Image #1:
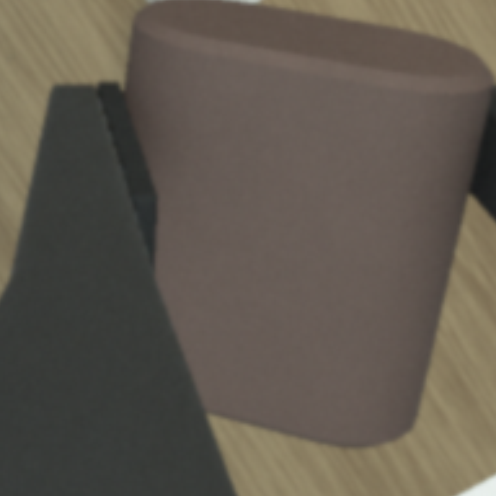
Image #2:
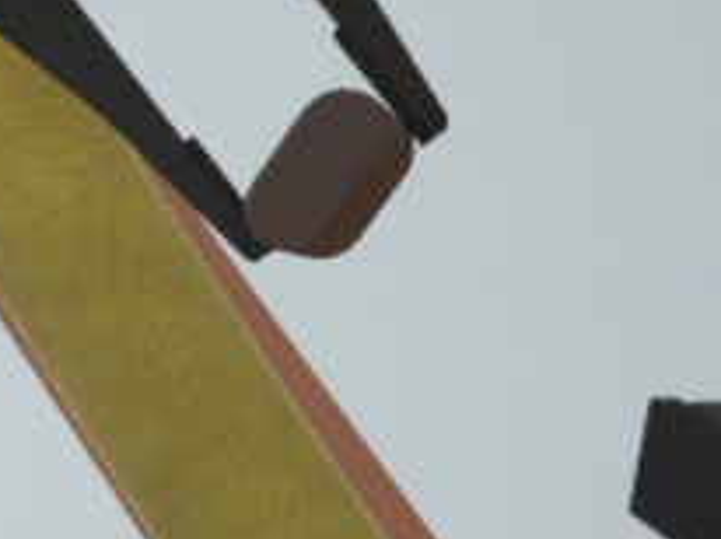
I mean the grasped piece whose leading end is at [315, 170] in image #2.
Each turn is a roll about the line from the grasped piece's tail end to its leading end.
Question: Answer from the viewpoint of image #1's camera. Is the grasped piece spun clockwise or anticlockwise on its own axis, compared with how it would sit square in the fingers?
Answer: Clockwise
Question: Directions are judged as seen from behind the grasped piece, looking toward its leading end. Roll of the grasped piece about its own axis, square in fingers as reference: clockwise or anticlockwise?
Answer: Clockwise
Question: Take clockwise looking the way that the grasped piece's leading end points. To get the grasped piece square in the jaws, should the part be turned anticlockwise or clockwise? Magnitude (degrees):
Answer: Anticlockwise, 20°
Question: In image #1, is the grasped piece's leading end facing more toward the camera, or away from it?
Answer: Away
